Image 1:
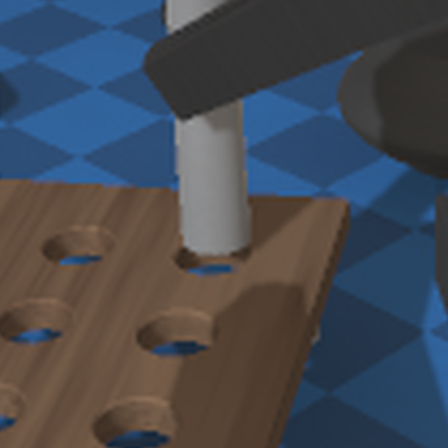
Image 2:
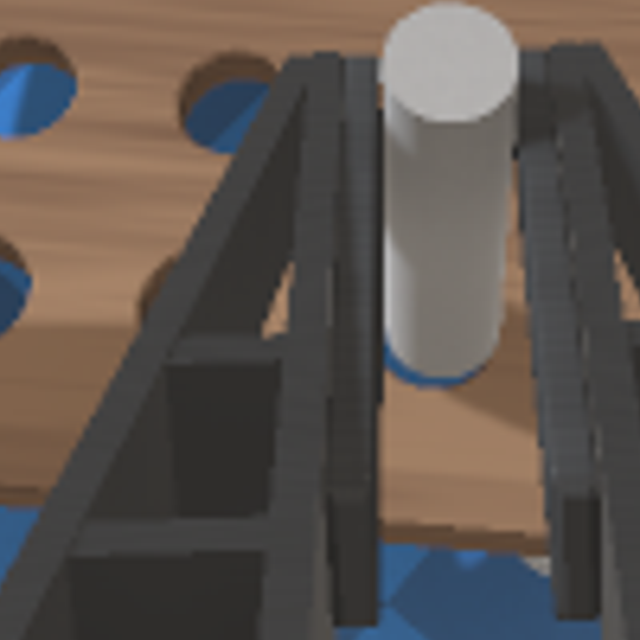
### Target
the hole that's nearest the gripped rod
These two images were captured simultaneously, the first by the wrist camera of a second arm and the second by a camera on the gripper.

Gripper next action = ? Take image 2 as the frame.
Swing the gripped rod's top 2° left, pivoting on its bottom. Shift the gripped rod 0.6 mm left and 0.5 mm farther from the camera. Then guide it straight in.
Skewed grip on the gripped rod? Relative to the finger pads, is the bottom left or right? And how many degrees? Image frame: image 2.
2° left
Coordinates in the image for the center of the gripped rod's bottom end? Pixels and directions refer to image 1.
(216, 238)
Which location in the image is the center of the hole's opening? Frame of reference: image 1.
(212, 254)
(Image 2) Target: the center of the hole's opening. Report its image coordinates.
(434, 327)
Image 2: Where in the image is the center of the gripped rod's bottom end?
(442, 322)
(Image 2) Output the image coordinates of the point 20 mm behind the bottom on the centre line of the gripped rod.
(447, 167)
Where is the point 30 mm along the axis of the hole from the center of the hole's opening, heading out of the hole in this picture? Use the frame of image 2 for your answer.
(419, 80)
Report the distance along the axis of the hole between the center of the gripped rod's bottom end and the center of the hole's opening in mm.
1.6 mm
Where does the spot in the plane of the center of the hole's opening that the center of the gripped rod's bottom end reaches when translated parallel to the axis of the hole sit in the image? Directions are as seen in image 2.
(443, 334)
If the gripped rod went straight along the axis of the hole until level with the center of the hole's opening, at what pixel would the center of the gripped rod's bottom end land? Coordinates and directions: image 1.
(217, 251)
